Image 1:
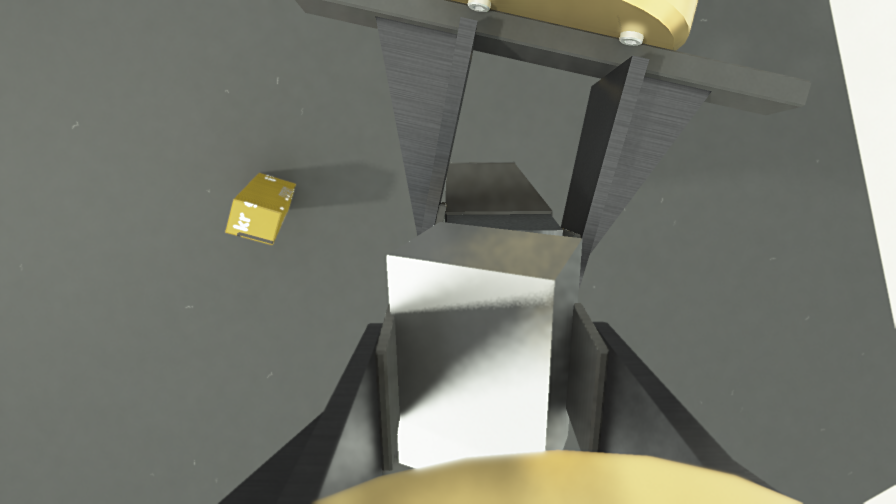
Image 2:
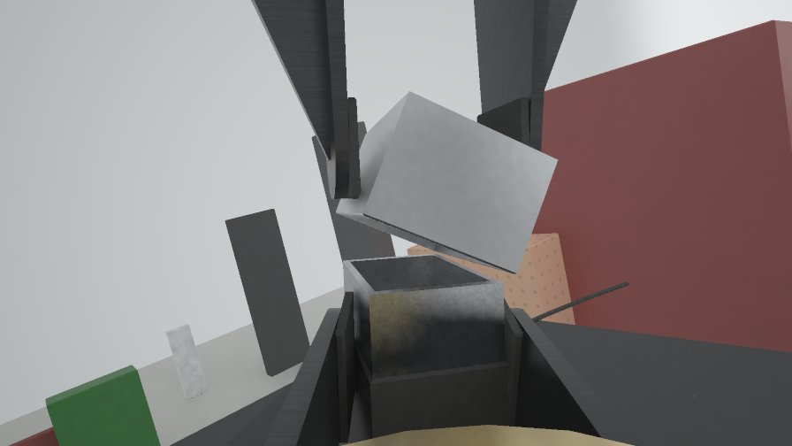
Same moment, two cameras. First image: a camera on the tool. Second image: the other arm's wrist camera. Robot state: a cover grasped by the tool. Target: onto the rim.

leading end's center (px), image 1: (505, 329)
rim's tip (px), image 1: (502, 316)
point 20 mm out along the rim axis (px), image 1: (513, 362)
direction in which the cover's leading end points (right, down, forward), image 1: [0.41, -0.32, 0.85]
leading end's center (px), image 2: (409, 238)
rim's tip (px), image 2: (409, 269)
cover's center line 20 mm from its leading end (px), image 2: (441, 151)
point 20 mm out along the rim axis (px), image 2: (405, 176)
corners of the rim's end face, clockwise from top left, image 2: (342, 260), (435, 253), (503, 282), (368, 295)
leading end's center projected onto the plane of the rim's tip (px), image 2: (410, 269)
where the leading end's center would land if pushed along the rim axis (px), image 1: (502, 316)
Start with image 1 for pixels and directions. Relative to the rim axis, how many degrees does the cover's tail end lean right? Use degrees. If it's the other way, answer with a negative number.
-24
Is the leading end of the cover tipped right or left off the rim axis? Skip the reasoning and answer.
right
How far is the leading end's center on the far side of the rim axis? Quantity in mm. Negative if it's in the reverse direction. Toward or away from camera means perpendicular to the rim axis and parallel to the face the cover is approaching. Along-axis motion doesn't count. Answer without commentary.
-0.2
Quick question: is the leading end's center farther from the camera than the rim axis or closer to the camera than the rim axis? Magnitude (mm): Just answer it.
closer, 0.2 mm
